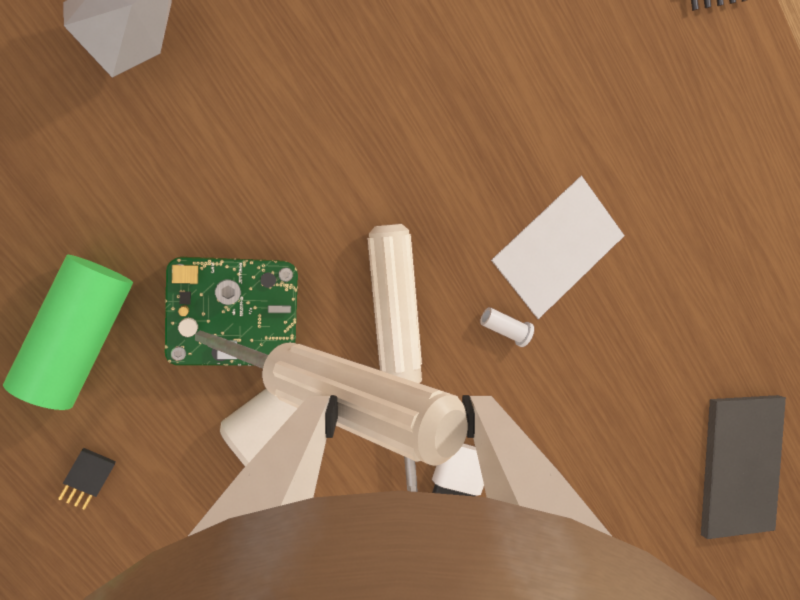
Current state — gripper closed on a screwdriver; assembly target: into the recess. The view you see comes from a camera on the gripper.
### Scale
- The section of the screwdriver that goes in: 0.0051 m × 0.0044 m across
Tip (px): [199, 336]
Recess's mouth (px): [228, 292]
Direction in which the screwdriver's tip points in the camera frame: [-0.69, -0.14, 0.71]
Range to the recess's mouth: 27.9 cm
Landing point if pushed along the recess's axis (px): [200, 333]
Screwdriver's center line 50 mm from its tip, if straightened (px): [196, 359]
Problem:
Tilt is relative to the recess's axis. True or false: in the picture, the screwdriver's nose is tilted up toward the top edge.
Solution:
True
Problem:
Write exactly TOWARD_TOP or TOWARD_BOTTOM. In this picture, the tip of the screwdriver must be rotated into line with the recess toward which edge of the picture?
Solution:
TOWARD_BOTTOM
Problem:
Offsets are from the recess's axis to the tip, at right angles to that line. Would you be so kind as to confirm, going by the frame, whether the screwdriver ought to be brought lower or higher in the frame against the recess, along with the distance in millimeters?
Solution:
Higher, 16.9 mm
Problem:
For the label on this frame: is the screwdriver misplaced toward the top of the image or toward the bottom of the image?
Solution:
Bottom
